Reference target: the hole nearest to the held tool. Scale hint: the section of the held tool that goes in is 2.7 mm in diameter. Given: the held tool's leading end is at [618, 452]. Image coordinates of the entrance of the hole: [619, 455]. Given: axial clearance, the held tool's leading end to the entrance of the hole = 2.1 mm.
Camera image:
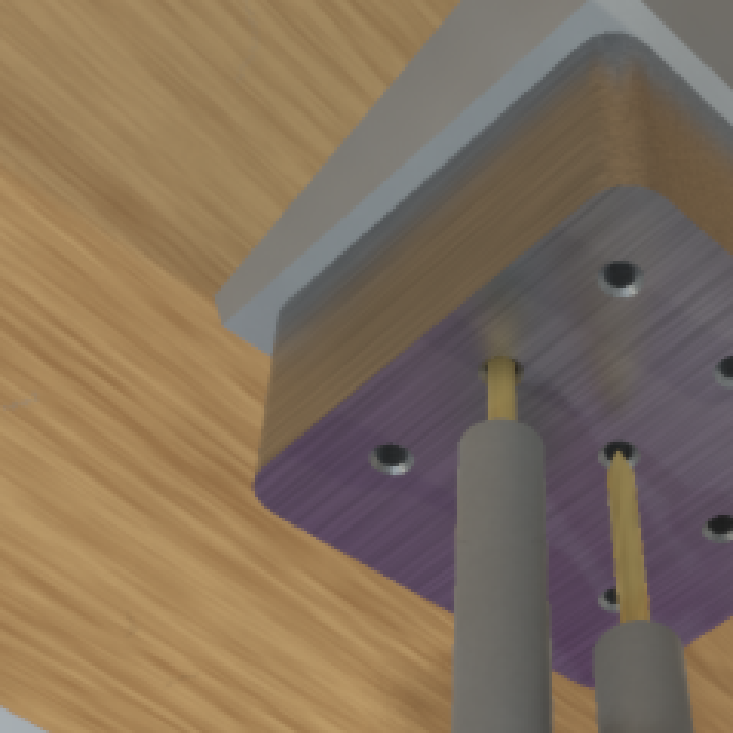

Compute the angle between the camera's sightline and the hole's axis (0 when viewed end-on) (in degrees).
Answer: 44
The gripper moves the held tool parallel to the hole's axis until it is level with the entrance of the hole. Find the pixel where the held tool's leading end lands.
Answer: [617, 437]
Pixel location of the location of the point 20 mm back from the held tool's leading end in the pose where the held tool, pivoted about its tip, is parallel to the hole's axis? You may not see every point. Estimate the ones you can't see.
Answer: [628, 601]
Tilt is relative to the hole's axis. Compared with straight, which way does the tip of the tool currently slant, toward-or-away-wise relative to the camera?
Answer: Away from the camera
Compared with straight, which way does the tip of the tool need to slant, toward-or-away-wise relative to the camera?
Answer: Toward the camera
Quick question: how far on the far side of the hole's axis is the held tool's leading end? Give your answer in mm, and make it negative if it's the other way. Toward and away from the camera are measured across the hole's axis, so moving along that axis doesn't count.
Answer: -2.5
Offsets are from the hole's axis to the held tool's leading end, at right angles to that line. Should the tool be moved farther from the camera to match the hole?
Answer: Yes
